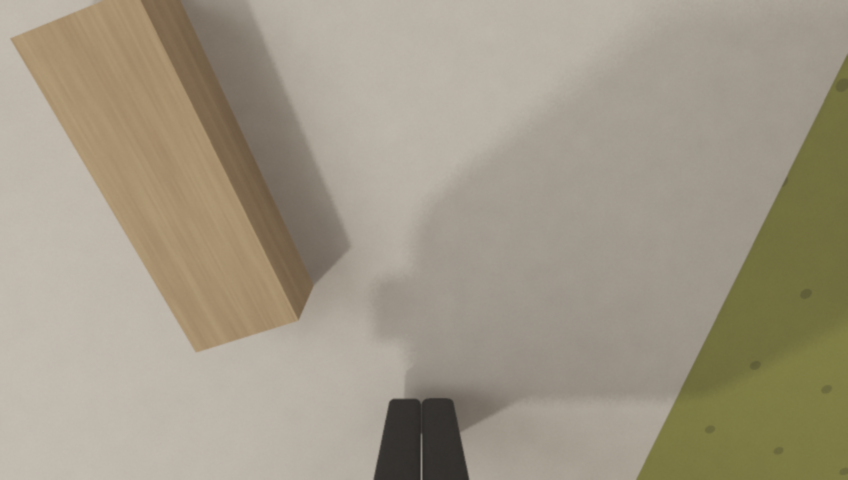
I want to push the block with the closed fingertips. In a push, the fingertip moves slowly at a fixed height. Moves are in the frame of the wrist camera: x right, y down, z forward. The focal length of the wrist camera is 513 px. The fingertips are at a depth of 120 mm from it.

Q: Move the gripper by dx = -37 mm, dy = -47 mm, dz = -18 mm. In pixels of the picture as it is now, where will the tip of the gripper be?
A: [232, 226]

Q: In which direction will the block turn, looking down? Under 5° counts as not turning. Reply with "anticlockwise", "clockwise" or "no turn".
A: no turn
